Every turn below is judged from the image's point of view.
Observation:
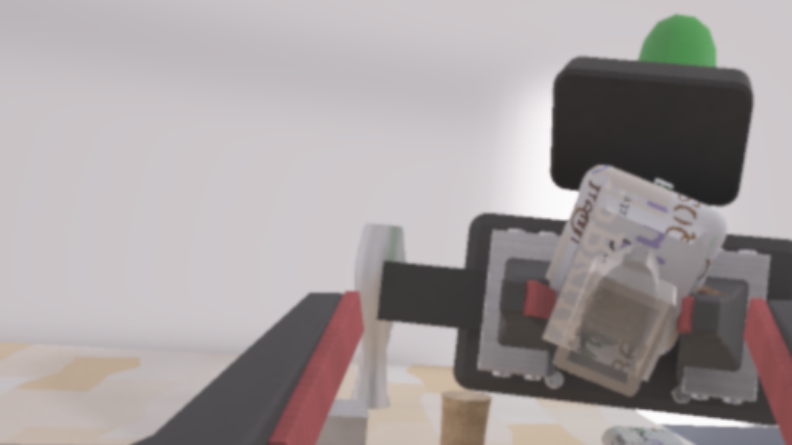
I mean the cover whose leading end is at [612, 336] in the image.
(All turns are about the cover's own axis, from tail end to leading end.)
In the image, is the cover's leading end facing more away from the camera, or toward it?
Toward
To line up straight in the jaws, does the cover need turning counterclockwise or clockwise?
Counterclockwise
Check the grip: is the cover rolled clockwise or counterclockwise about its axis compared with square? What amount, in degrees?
Clockwise, 18 degrees
